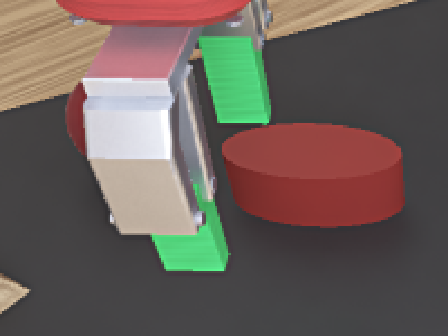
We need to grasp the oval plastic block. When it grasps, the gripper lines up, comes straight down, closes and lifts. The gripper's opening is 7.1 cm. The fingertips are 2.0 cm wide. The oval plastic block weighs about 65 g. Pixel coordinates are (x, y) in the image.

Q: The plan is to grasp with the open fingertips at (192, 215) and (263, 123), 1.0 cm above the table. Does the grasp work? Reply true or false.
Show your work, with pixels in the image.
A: Way in: clear.
The fingers overlap it by 1.9 cm from their tips.
They meet a corner or a slope.
That's too steep for friction to hold.
Answer: false
